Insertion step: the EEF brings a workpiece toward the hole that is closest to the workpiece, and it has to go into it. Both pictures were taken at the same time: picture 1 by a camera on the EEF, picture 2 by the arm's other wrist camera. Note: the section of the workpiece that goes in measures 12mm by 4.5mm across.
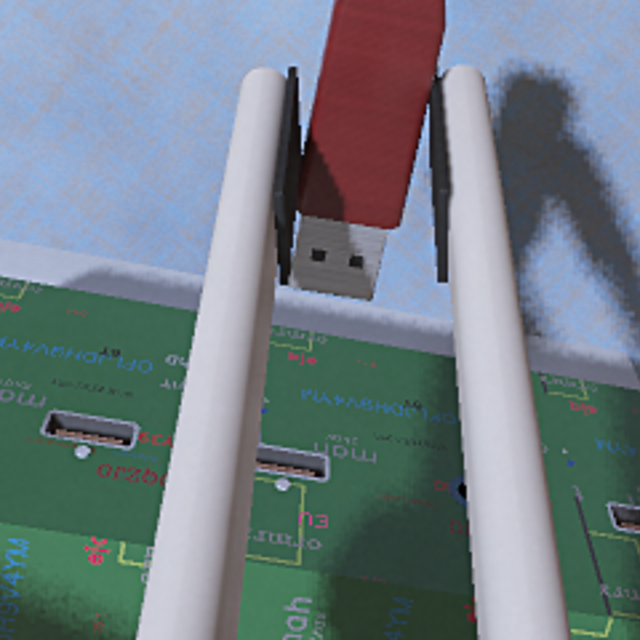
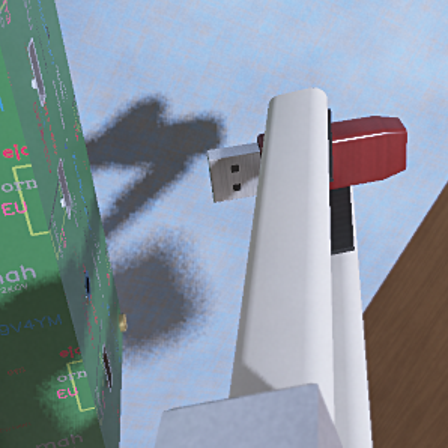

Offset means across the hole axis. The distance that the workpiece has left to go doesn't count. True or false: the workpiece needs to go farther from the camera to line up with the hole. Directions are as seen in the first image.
True
